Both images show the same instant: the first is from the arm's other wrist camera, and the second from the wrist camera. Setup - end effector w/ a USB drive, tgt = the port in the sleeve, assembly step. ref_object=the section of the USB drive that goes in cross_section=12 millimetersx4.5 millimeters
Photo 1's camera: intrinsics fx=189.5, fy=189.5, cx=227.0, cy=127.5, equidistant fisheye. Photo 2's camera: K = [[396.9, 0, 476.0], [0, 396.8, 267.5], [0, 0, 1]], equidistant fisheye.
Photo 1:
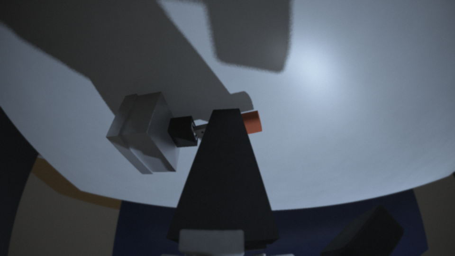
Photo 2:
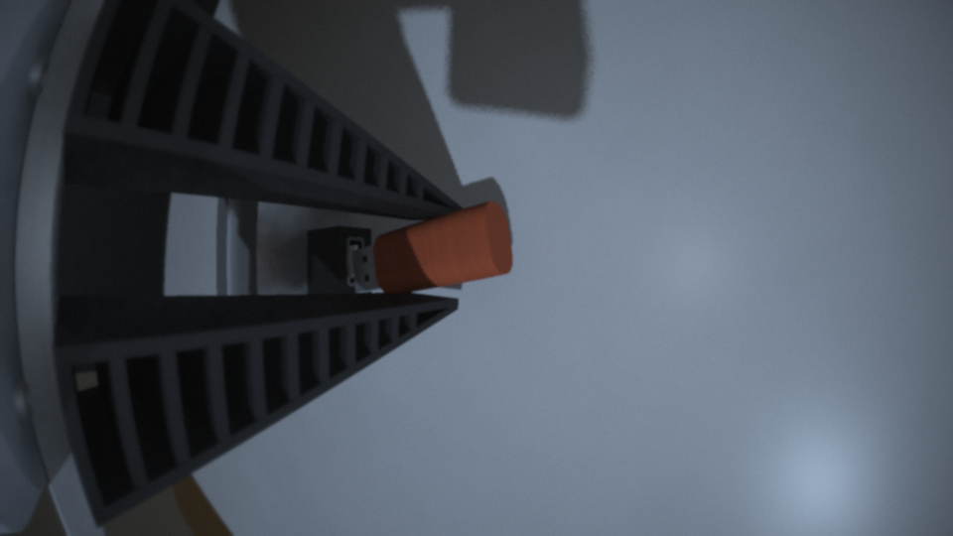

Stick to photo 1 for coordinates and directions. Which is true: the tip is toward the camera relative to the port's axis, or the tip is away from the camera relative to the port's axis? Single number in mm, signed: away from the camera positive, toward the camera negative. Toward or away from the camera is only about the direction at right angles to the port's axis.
2
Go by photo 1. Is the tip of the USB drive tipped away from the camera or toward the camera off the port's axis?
away
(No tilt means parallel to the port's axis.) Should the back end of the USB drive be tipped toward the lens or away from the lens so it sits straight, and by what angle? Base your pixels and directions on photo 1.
Away from the lens, 7°
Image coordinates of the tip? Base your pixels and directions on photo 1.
[197, 133]
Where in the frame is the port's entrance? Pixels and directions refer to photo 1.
[194, 131]
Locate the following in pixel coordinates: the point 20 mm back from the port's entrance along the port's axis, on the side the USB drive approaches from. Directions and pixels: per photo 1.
[221, 128]
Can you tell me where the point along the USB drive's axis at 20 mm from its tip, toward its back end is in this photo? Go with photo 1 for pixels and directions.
[222, 128]
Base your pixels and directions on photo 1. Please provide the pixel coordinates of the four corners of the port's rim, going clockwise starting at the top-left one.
[192, 123], [197, 133], [196, 138], [191, 128]
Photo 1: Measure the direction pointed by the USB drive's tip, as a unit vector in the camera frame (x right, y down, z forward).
[-0.96, 0.19, 0.23]
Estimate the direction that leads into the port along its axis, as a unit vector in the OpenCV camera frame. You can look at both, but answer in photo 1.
[-0.99, 0.09, 0.11]
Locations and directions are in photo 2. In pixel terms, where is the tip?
[358, 272]
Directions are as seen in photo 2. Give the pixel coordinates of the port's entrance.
[355, 261]
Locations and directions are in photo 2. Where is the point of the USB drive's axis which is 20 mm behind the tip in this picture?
[409, 259]
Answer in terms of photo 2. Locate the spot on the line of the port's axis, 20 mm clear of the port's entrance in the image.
[406, 259]
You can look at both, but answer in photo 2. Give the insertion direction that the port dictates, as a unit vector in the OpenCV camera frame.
[-0.85, 0.01, 0.53]
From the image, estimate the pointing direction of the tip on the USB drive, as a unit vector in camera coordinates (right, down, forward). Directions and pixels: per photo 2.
[-0.84, 0.17, 0.52]
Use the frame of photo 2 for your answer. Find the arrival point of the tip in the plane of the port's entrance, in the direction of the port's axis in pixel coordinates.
[356, 272]
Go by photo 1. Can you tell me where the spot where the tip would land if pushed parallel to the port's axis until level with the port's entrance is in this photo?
[195, 133]
